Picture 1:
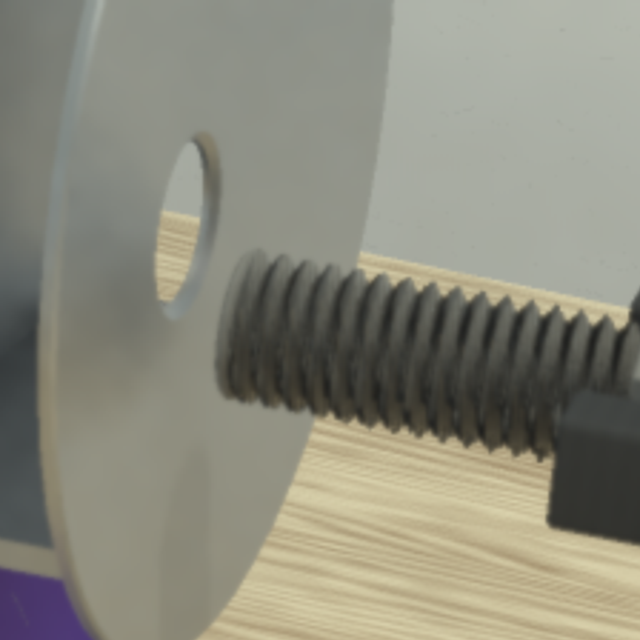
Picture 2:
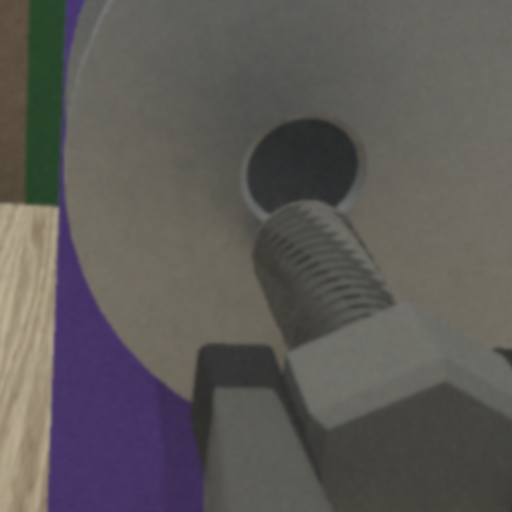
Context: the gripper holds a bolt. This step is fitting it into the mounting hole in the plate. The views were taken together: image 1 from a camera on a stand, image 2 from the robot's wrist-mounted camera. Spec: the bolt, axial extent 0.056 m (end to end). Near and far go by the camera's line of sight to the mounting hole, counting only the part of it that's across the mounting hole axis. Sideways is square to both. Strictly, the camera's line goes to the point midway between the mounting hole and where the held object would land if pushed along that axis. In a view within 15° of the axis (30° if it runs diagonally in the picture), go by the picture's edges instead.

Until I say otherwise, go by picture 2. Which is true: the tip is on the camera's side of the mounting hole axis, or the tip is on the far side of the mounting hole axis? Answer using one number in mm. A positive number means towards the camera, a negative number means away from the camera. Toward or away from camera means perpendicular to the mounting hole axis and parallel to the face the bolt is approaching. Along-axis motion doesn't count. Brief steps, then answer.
Picture 2: tip at (301,246), mounting hole at (303,173)
Picture 1: tip at (236,324), mounting hole at (189,225)
Let g be the gap along the axis, d the offset away from picture 2's camera, and s the offset to the right in picture 2
s ≈ -4.8 mm
In picture 2 it looks 9.6 mm out along the axis: 0.41 g + 0.91 d + 0.03 s = 9.6
In picture 1 it looks 6.4 mm out along the axis: 0.95 g + 0.23 d + 0.19 s = 6.4
Solving: g = 5.7 mm, d = 8.1 mm
Answer: -8.1
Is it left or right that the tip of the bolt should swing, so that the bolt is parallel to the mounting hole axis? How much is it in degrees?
1° right
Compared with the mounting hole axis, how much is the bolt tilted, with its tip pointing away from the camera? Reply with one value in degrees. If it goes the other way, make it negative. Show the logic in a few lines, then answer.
If it were straight, the bolt would be seen about 27° from end-on
It's seen about 30° from end-on
Its rear end leans 30 - 27 = 3° away from the camera, so its tip points towards the camera
Answer: -3
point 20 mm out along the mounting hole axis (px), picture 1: (379,260)
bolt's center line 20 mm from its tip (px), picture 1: (428,360)
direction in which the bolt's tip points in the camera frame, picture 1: [-0.97, -0.20, 0.15]
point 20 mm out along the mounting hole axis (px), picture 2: (331,227)
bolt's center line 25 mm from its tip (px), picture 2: (344,330)
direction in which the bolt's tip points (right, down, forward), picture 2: [0.00, -0.51, 0.86]
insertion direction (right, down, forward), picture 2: [0.04, -0.50, 0.87]
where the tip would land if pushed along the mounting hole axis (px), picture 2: (295,231)
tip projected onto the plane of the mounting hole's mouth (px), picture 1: (184,314)
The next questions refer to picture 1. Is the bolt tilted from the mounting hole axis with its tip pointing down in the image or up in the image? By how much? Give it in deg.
0°
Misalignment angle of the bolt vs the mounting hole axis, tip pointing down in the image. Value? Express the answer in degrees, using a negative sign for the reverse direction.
0
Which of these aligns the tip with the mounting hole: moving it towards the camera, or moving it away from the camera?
towards
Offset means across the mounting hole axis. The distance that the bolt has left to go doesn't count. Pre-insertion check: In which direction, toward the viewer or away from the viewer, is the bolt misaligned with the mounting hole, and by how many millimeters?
Away from the viewer, 3.5 mm
